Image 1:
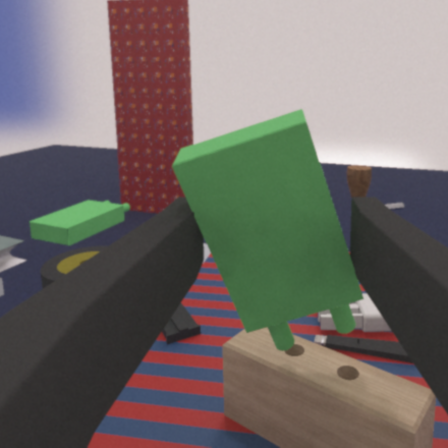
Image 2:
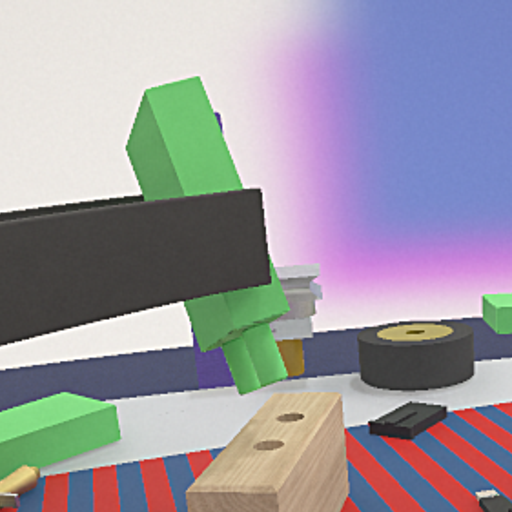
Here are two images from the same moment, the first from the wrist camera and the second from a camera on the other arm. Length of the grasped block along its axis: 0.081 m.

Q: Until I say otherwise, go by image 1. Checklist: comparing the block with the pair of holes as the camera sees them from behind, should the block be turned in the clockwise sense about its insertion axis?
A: Yes

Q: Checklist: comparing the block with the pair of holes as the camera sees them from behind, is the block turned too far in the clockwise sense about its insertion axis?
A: No

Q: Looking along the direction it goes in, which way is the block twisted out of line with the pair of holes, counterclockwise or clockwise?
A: It's twisted 35.1° counterclockwise out of line.

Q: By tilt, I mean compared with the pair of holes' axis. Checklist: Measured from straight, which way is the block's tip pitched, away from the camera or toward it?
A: The tip is pitched 11.2° away from the camera.

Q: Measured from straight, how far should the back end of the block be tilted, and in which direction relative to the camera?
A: 11.2°, away from the camera

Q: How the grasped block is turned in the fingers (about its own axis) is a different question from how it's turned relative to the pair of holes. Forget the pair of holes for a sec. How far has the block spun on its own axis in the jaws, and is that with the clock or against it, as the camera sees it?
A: 1.5 degrees against the clock

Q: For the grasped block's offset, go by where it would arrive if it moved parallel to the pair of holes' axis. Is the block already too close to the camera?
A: Yes

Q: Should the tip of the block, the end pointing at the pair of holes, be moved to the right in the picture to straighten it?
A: No

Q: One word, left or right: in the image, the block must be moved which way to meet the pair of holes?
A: right

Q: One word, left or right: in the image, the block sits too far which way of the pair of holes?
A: left

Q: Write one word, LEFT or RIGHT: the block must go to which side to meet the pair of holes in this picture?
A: RIGHT
